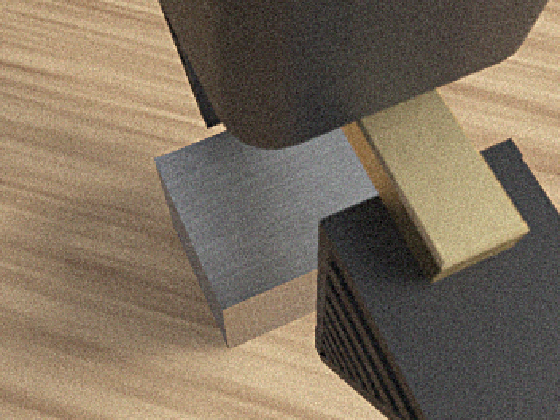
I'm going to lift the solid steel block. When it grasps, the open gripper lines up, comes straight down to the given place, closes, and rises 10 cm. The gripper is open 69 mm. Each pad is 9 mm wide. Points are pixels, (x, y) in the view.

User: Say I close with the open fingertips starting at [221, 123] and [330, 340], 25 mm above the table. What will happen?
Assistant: It's held firmly, and lifts cleanly.
